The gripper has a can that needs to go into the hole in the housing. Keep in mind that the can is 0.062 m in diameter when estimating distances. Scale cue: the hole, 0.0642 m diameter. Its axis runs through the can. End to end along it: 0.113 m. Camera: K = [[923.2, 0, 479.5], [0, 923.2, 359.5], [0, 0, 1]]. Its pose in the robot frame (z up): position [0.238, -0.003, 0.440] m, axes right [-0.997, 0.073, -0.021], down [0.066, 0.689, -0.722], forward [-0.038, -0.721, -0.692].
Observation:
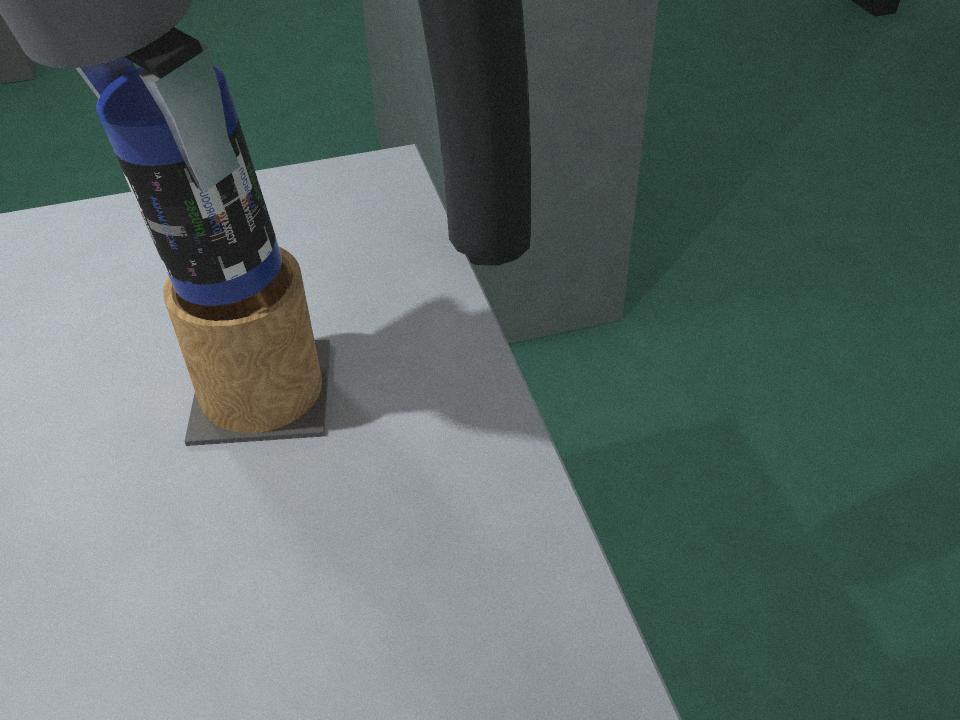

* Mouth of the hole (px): (232, 281)
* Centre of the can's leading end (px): (228, 271)
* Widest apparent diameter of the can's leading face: 105 px
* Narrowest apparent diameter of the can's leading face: 61 px
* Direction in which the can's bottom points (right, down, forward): [0.10, 0.70, 0.71]
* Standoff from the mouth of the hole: 7.1 mm
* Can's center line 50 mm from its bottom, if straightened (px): (208, 196)
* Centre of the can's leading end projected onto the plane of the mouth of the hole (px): (231, 281)

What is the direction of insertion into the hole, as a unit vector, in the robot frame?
[0.00, 0.00, -1.00]

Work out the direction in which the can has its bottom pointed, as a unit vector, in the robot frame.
[-0.08, -0.02, -1.00]

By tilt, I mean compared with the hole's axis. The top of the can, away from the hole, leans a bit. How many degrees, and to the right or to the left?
4° to the left

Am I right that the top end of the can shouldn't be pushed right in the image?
No

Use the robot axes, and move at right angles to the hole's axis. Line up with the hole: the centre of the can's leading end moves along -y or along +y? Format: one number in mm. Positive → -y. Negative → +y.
-0.2

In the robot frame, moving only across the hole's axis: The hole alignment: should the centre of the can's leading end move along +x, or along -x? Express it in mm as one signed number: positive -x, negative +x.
0.9
